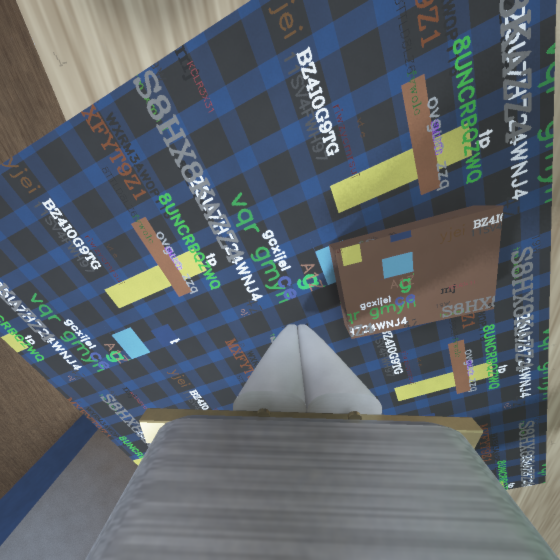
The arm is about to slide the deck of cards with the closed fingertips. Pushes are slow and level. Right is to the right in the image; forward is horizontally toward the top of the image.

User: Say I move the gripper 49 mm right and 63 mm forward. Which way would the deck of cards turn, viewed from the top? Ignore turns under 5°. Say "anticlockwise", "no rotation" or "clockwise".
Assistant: clockwise
